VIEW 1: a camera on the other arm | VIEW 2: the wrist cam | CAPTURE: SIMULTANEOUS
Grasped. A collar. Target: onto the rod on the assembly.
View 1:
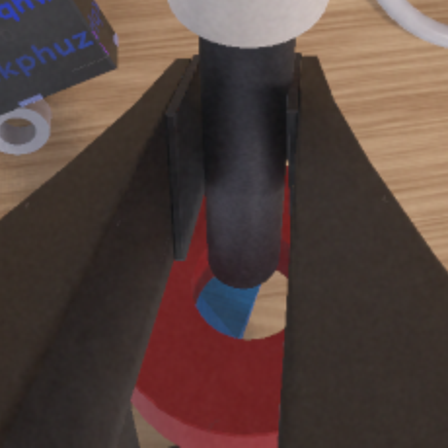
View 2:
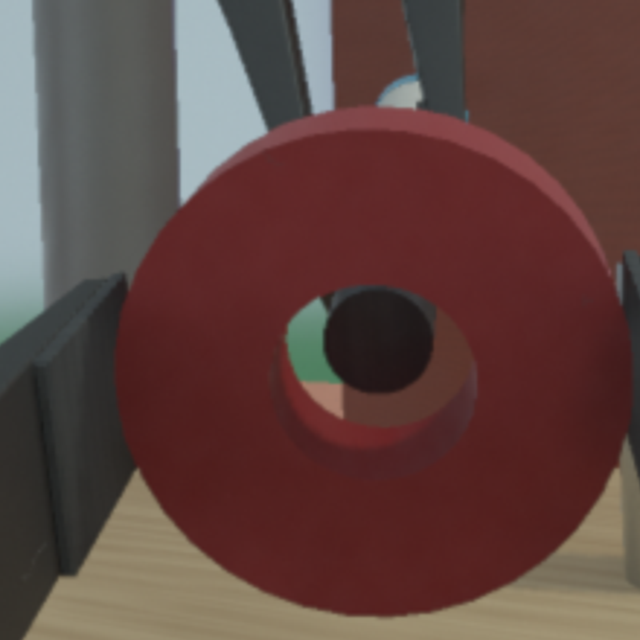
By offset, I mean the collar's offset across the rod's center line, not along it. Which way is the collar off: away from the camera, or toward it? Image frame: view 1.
toward
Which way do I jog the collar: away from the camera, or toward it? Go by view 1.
away
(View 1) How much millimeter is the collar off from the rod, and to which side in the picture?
1.1 mm to the right
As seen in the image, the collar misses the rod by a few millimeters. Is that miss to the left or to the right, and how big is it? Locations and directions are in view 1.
To the right, 1.1 mm
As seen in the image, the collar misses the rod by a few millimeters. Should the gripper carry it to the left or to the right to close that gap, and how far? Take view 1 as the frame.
To the left, 1.1 mm
